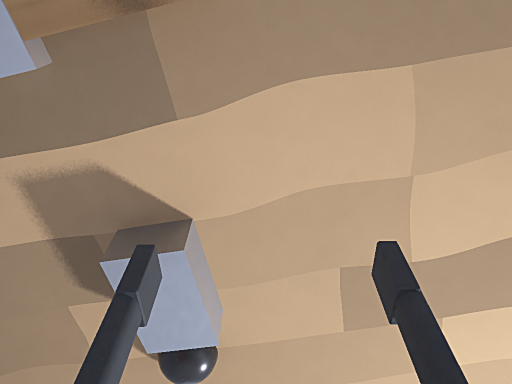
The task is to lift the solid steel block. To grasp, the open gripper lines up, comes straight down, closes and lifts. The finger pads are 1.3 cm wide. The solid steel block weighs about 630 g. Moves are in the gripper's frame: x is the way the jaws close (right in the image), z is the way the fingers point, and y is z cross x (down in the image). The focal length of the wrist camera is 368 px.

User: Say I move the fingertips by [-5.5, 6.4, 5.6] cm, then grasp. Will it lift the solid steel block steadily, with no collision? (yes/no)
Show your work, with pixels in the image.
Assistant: Open fingertips: [105, 282] and [235, 281]
Their height above the table: 0.9 cm
Way in: clear.
The fingers overlap it by 1.8 cm from their tips.
Width at the pads: 4.4 cm
Once gripped, the pads press on it about 10° from head-on.
Weight: about 630 g
Center of mass: [169, 288], 0.1 cm horizontally from the middle of where it's gripped
The pads can hold that.
Answer: yes
